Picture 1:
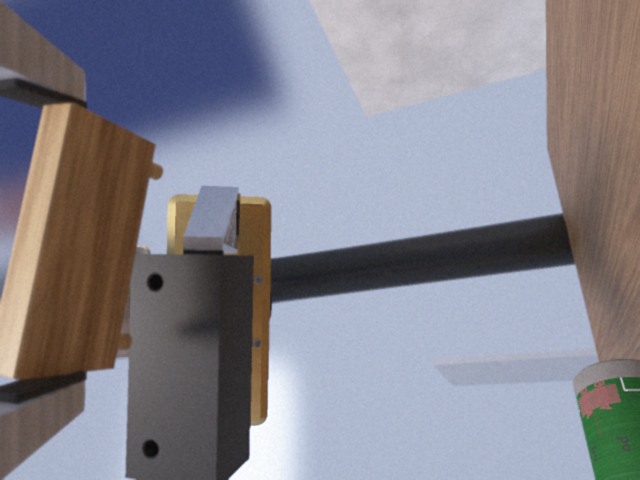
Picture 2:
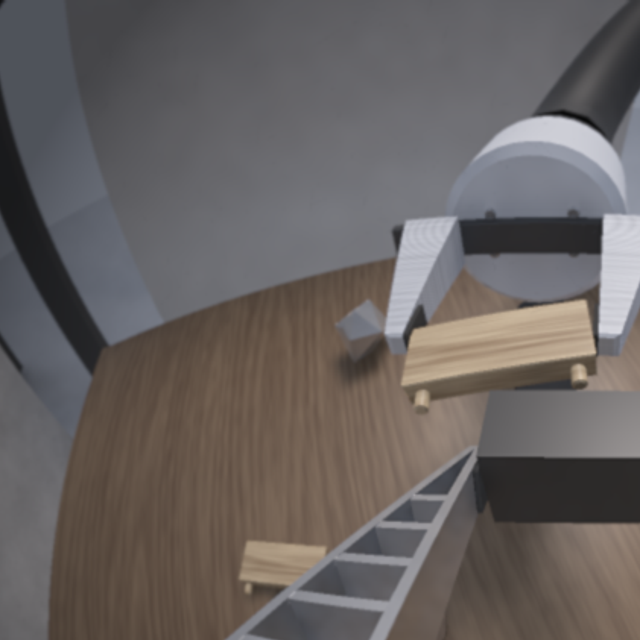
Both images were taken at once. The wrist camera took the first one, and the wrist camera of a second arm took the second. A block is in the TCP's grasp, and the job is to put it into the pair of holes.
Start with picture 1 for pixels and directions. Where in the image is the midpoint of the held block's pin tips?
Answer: [143, 255]

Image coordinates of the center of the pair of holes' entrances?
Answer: [152, 365]

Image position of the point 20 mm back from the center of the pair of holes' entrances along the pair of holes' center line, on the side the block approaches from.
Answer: [97, 384]

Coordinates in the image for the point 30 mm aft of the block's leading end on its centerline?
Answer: [33, 235]

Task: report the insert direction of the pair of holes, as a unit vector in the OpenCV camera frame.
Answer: [0.27, 0.04, 0.96]

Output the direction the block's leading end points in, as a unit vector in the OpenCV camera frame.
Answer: [0.37, 0.16, 0.91]

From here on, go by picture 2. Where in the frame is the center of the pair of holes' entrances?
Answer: [608, 413]

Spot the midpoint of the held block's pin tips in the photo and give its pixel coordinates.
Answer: [498, 398]

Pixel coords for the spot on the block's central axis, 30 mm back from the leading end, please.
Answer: [499, 325]

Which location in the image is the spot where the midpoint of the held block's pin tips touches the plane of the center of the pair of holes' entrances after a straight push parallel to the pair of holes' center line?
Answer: [495, 412]

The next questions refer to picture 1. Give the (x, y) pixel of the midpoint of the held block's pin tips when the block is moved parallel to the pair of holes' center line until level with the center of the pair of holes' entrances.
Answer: [155, 255]

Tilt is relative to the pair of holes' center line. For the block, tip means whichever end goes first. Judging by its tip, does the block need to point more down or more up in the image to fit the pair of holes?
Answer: up

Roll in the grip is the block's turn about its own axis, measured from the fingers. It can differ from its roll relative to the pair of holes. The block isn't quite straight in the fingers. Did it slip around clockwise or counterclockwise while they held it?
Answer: It slipped around clockwise, 4.7 degrees.

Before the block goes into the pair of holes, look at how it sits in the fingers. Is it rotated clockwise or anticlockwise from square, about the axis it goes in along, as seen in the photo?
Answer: It's rotated clockwise from square.

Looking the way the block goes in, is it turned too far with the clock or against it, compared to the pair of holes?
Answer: With it

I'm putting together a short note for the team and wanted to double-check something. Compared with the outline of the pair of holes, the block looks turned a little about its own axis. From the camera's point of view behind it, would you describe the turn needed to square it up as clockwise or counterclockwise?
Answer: Counterclockwise

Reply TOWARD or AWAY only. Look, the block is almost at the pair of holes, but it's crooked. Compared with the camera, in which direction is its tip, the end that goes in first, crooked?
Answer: TOWARD

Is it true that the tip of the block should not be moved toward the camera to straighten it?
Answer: Yes

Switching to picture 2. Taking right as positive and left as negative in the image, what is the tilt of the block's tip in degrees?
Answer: 7.5°

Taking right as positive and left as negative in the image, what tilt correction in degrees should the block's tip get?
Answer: -7.5°
